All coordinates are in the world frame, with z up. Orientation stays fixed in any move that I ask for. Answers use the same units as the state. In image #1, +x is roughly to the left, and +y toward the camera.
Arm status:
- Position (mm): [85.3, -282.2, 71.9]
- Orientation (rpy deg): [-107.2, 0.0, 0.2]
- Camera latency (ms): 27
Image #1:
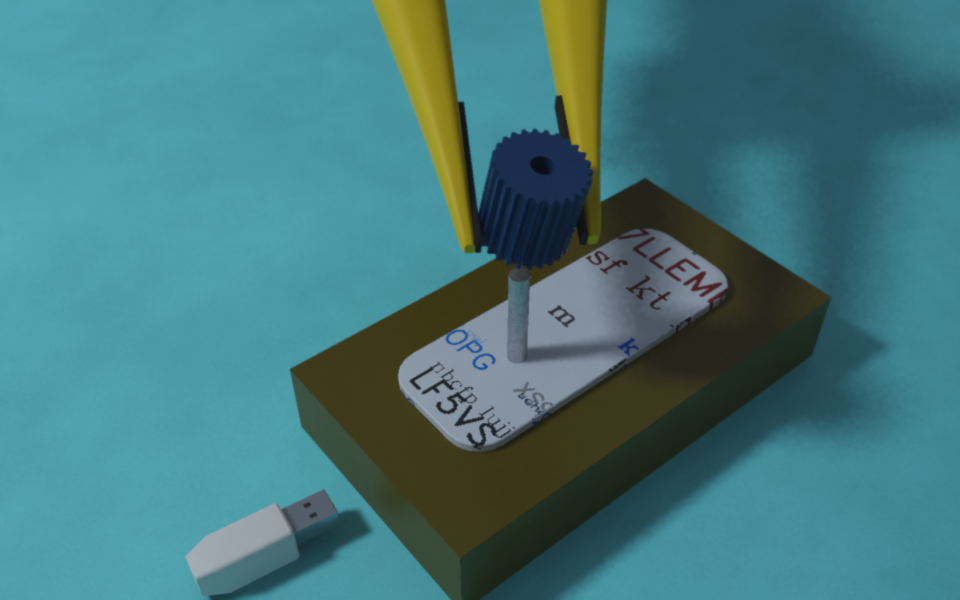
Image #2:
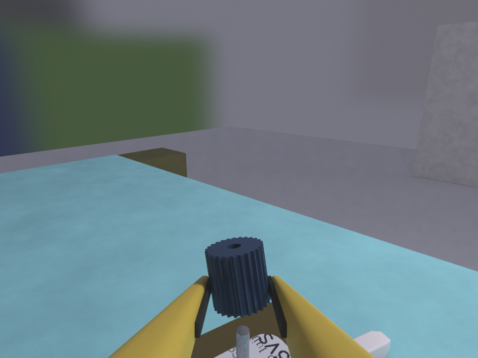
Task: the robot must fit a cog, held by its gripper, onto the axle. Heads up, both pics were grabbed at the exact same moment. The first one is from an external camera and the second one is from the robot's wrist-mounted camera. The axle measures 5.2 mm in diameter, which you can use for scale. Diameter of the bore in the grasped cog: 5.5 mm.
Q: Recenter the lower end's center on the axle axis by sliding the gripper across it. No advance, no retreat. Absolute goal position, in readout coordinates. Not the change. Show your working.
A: Now at [85.3, -282.2, 71.9]
Move by [0.4, -0.4, 0.0]
x: 85.3 + 0.4 = 85.7
y: -282.2 - 0.4 = -282.6
z: 71.9 + 0.0 = 71.9
=> [85.7, -282.6, 71.9]
